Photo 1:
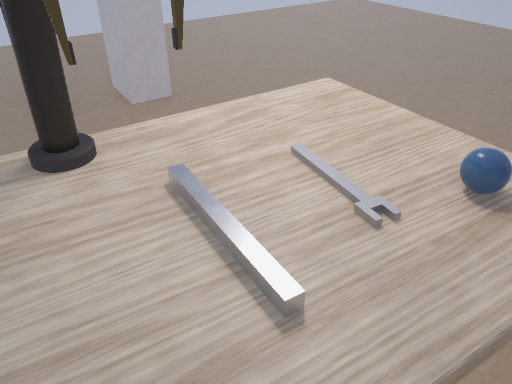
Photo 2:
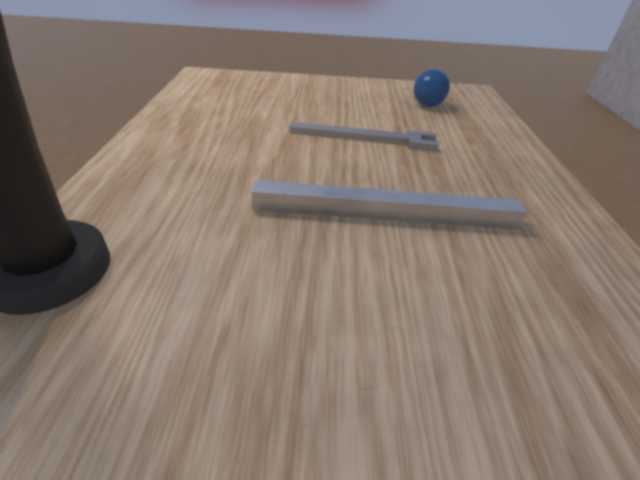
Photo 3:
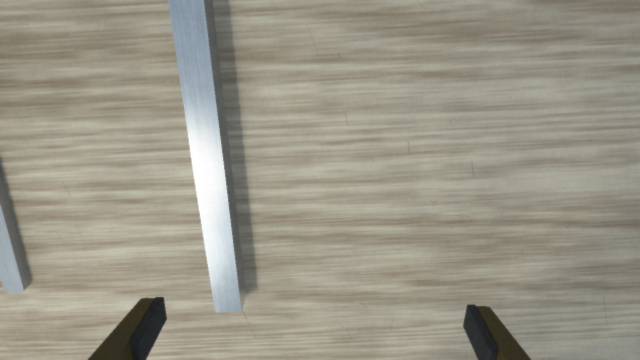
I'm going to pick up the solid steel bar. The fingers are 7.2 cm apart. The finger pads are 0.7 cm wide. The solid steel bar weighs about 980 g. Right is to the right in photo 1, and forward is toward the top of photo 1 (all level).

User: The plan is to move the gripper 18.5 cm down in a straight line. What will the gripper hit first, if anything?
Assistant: Nothing
